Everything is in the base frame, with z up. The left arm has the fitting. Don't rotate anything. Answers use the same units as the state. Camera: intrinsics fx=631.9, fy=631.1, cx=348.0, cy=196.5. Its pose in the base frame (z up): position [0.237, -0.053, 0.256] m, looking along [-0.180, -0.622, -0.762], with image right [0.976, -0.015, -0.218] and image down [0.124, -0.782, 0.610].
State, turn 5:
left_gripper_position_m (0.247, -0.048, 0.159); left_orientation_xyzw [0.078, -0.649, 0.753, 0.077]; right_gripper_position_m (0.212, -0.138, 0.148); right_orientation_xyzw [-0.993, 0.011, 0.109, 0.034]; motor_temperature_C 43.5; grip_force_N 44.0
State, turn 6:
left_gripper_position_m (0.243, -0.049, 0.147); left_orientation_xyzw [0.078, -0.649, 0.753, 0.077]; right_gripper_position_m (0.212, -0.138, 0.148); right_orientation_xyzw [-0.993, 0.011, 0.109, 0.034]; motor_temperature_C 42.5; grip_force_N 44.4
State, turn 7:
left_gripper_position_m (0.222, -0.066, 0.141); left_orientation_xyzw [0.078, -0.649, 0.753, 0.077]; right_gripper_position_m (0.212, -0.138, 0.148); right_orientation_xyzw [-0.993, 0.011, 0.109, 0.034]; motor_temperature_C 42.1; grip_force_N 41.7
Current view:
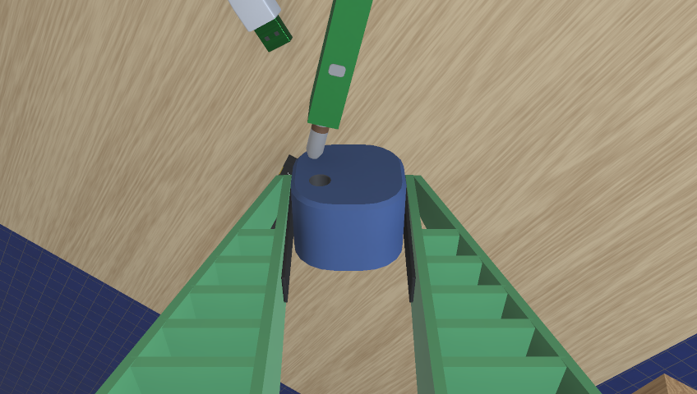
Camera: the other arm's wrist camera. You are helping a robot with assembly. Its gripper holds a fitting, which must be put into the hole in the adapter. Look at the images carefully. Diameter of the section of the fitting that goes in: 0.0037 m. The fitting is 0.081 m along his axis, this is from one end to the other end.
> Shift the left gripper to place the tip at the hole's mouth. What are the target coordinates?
(0.226, -0.066, 0.149)
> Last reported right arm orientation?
[-0.993, 0.011, 0.109, 0.034]
